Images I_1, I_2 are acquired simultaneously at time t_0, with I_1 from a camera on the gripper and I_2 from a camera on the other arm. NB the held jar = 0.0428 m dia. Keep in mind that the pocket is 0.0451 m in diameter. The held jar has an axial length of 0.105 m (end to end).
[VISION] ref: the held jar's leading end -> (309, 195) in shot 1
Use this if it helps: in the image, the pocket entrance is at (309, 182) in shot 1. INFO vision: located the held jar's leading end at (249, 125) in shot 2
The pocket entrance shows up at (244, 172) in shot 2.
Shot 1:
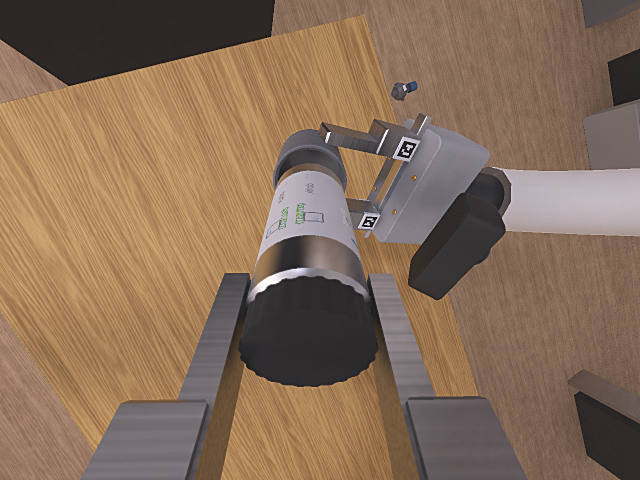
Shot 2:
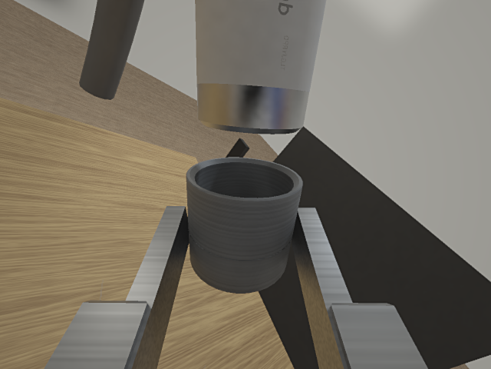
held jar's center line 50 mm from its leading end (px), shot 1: (309, 242)
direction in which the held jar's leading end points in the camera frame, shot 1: [-0.02, -0.57, 0.82]
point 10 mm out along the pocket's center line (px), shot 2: (246, 151)
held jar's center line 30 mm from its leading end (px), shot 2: (256, 40)
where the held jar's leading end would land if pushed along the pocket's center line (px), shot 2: (246, 172)
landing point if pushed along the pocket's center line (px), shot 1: (309, 181)
